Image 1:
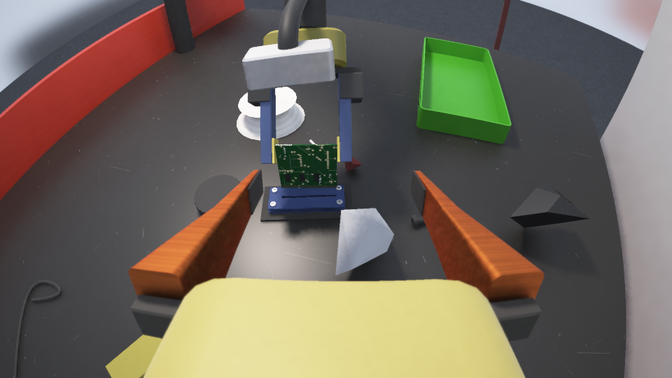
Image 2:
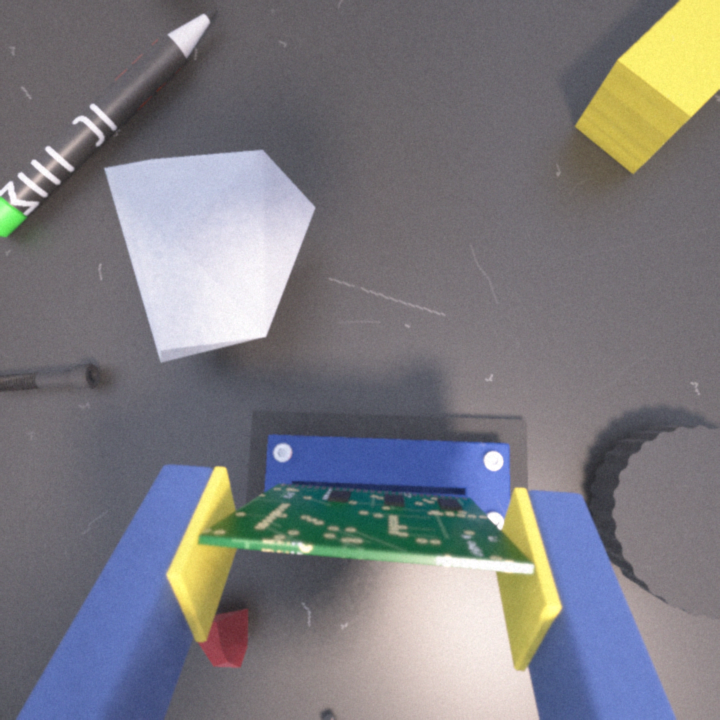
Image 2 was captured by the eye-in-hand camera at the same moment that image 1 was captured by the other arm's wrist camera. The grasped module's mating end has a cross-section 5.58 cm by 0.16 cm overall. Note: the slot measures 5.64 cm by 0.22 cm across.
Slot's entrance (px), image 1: [308, 195]
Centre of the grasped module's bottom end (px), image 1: [309, 187]
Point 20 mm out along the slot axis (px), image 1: [307, 183]
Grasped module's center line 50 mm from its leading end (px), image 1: [306, 149]
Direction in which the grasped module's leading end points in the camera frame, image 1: [0.01, 0.69, 0.72]
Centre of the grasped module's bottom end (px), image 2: [372, 493]
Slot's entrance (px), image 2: [377, 488]
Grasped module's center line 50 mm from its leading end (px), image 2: [362, 544]
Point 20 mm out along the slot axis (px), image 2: [376, 498]
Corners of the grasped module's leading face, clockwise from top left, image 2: [281, 483], [467, 497], [467, 503], [281, 488]
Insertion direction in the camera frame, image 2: [0.05, 0.15, 0.99]
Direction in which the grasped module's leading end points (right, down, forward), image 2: [0.07, 0.12, 0.99]
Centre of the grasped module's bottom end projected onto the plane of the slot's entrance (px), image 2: [373, 486]
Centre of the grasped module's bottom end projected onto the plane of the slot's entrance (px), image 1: [310, 196]
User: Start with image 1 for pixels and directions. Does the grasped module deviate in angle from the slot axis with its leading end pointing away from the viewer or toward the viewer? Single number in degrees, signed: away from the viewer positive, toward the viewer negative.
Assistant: -2
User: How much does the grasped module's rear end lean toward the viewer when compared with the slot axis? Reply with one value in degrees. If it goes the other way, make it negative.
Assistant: -2
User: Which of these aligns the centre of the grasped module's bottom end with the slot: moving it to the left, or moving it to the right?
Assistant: Left
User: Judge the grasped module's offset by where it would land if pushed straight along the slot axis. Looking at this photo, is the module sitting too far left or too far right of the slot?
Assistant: It's sitting too far right.
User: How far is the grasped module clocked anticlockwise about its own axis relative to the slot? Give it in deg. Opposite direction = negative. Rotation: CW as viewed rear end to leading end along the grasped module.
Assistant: -2
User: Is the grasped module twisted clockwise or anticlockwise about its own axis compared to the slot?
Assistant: Clockwise
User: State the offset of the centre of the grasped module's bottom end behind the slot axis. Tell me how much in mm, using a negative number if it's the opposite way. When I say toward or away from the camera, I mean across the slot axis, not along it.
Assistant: -1
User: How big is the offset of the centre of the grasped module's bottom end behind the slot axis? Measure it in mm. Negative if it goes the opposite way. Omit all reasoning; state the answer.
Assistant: -1
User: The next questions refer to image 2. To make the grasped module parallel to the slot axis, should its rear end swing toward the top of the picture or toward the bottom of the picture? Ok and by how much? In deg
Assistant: Up, 2°
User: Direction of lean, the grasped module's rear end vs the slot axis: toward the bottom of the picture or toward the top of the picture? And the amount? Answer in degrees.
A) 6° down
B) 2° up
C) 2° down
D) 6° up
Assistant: C
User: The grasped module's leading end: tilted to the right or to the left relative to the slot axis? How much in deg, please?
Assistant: Right, 1°
